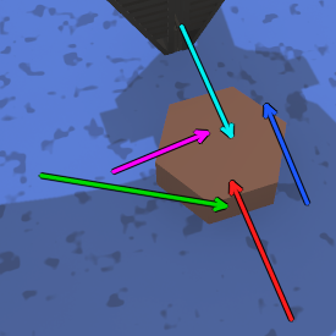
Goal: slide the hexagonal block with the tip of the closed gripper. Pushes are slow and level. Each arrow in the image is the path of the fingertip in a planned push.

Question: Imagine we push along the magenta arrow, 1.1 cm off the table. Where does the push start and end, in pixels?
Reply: From [113, 171] to [206, 132]

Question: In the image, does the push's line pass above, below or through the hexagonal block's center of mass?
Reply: Above it

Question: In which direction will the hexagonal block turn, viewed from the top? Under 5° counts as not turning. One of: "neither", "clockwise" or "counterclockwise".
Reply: clockwise
